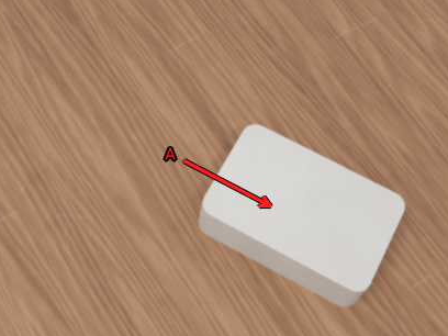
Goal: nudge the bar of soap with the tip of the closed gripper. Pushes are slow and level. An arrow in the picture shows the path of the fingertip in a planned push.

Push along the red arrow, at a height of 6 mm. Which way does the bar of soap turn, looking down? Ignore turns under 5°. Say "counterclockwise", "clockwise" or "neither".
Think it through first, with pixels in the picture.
The push goes from (184, 161) to (269, 205).
In the picture, it goes mostly right.
The center of mass is at (299, 214). Projected to the push's height, it's at (296, 218).
The push's line passes through the center of mass.
Pushing right, through the center of mass, slides it with almost no turn.
Answer: neither
